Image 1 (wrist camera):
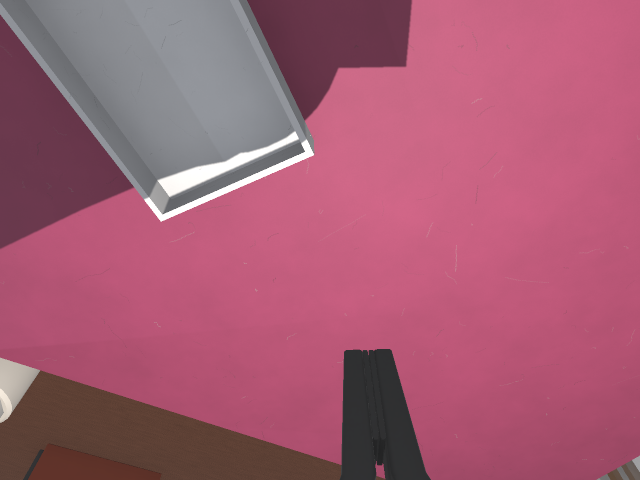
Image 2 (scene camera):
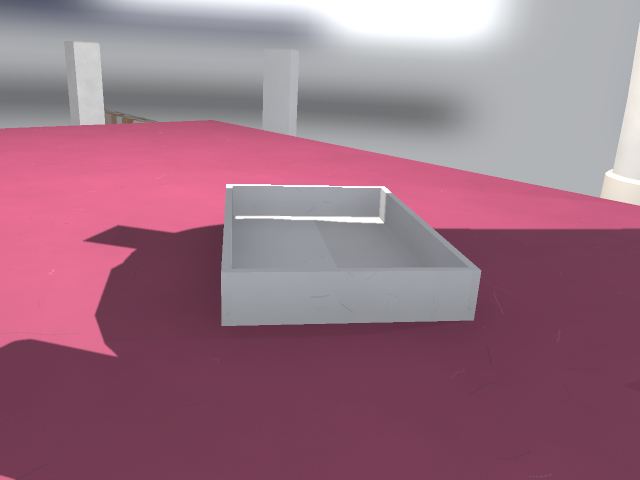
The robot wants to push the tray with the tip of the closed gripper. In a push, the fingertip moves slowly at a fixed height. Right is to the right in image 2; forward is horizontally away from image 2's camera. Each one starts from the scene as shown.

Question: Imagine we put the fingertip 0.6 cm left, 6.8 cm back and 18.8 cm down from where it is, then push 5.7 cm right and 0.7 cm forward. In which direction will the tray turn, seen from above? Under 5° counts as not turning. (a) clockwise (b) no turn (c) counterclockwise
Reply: b

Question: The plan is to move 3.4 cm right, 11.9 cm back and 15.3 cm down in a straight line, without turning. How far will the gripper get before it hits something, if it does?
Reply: All the way

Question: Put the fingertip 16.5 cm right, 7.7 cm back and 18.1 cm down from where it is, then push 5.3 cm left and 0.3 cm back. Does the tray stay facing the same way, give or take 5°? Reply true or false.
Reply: false

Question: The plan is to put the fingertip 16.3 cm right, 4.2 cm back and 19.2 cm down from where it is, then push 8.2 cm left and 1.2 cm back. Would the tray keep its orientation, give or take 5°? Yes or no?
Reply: Yes

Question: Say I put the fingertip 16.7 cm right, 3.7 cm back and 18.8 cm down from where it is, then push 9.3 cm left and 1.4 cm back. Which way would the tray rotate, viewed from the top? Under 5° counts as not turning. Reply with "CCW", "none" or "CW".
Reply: CCW

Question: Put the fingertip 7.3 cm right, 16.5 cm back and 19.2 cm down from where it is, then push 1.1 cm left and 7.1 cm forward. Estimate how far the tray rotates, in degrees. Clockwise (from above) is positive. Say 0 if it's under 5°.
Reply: 13

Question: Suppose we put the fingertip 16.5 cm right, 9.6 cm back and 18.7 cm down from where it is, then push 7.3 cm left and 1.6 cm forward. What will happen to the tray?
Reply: It slides, and turns clockwise by about 20° (seen from above).

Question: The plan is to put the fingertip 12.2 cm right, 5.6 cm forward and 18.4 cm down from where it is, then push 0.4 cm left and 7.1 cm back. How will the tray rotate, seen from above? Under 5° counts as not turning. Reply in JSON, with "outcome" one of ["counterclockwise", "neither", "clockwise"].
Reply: {"outcome": "clockwise"}

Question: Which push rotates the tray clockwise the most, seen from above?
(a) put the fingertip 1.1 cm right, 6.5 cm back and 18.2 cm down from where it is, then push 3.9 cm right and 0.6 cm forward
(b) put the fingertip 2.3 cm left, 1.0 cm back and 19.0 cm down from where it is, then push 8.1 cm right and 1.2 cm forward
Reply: (b)

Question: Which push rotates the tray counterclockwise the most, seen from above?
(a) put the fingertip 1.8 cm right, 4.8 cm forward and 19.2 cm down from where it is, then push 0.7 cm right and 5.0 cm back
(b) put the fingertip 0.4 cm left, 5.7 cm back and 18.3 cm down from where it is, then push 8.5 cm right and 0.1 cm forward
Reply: (a)

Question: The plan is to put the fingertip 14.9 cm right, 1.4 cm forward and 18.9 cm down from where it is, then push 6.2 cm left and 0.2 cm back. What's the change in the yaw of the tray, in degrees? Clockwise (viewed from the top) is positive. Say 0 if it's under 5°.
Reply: -23
